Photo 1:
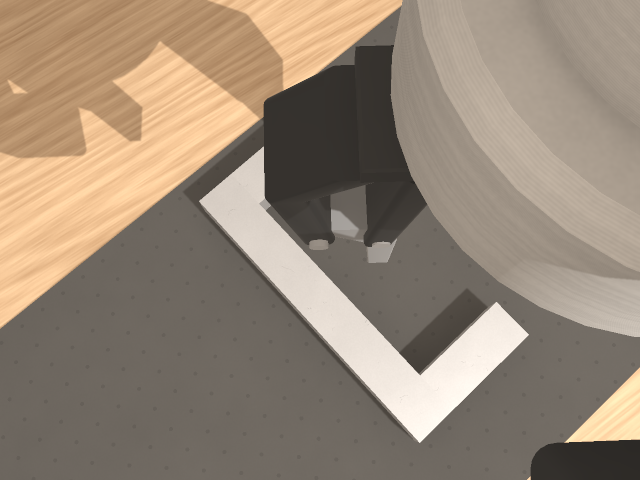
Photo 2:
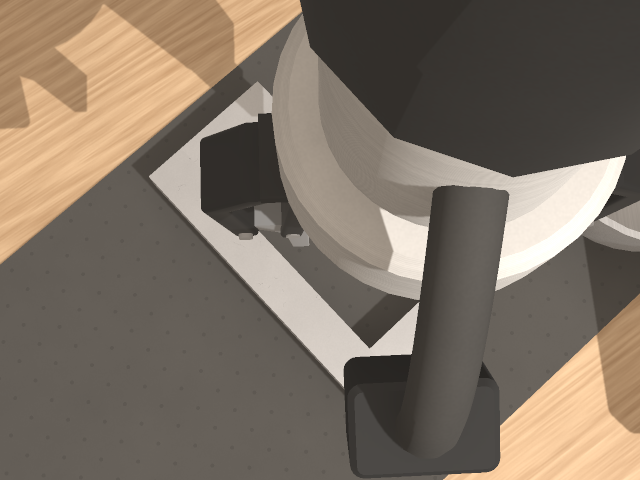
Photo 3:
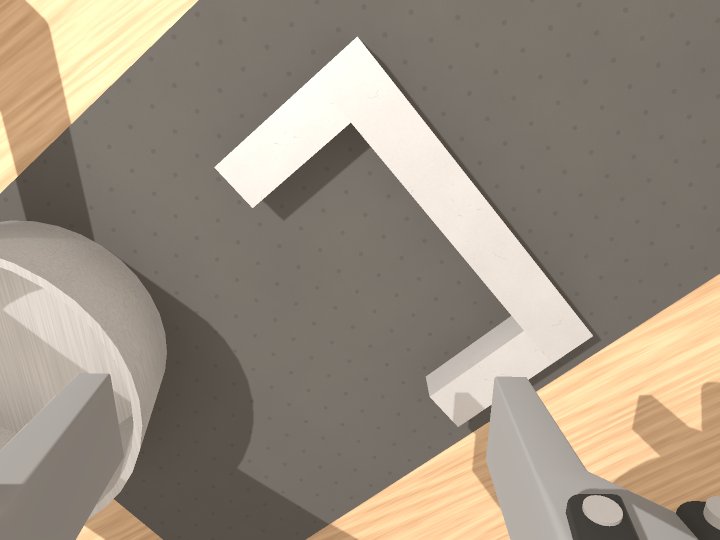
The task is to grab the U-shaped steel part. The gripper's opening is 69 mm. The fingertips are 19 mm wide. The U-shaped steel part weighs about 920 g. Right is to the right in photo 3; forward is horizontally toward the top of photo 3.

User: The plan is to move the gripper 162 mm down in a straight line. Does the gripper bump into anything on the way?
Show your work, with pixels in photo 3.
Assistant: Path of the gripper's tip: (303, 418) to (337, 202)
Height above the table: 168 mm to 6 mm
After 150 mm, a finger hits the U-shaped steel part at (419, 188).
Answer: Yes.
